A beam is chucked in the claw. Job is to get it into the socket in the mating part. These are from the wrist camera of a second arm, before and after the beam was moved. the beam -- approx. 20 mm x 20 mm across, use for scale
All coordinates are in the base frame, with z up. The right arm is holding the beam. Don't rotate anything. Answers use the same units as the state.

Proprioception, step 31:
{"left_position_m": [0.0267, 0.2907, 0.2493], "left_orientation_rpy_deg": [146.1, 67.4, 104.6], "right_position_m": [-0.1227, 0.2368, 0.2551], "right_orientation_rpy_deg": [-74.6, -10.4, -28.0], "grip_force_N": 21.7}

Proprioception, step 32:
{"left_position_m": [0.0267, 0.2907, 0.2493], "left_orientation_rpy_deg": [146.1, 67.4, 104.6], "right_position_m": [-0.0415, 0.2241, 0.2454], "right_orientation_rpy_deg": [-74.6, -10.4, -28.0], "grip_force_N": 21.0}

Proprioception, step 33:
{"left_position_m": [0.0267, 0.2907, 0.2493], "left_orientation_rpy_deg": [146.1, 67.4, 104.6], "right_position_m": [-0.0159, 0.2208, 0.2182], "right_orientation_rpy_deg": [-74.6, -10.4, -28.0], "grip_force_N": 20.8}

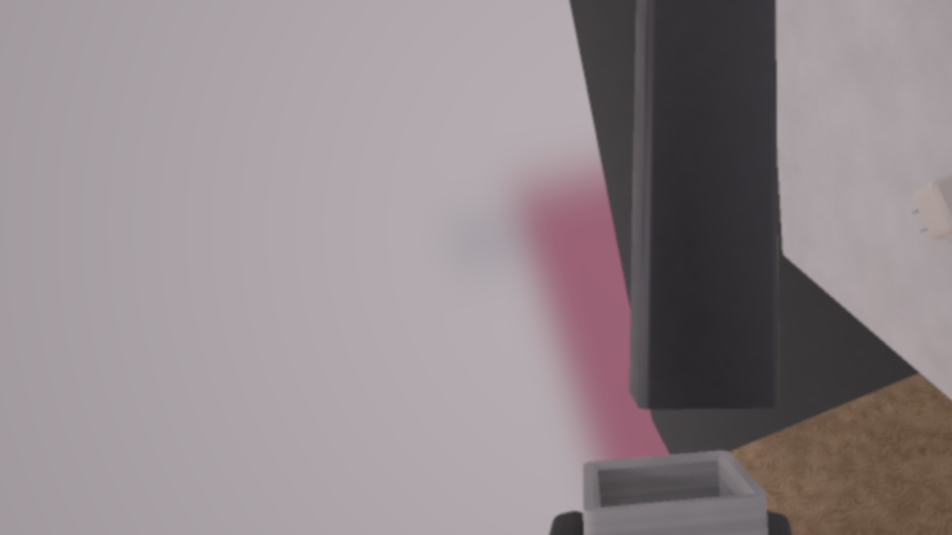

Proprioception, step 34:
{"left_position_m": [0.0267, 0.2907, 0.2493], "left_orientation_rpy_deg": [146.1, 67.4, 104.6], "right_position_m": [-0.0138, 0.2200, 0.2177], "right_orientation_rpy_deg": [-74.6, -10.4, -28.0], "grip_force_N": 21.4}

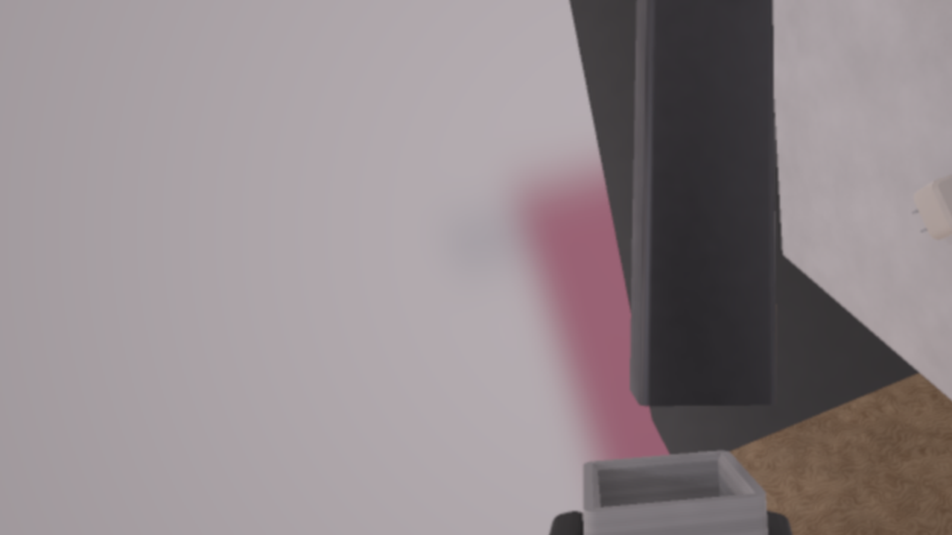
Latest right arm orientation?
[-74.6, -10.4, -28.0]
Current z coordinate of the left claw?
0.2493 m
